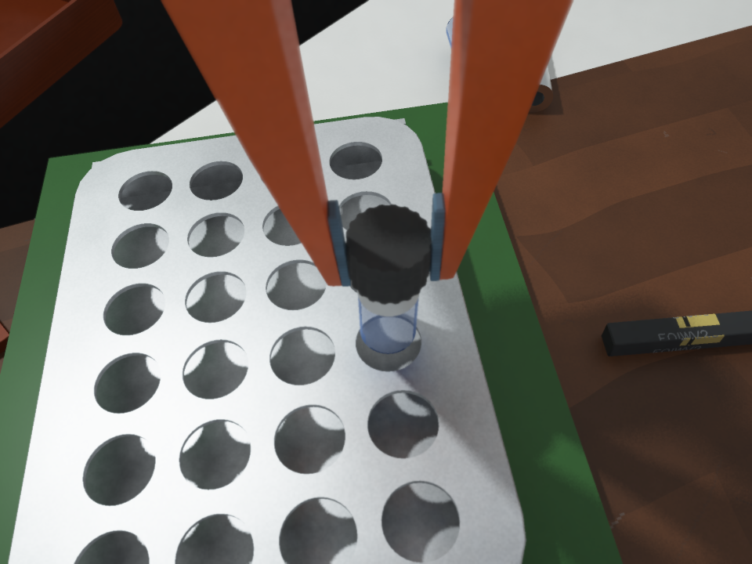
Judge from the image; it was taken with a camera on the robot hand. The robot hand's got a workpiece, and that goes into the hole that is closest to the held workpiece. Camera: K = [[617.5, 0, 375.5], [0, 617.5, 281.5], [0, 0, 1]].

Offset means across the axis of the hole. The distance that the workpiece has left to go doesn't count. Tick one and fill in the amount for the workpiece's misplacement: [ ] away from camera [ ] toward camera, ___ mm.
Away from camera, 2.7 mm
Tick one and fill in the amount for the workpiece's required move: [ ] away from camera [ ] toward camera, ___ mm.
Toward camera, 2.7 mm
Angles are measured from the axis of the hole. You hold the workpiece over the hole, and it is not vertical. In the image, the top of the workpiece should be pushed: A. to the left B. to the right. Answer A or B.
A
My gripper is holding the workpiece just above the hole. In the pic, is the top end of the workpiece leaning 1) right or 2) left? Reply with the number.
1
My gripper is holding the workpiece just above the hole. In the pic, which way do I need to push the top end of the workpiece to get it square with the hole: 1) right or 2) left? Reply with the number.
2
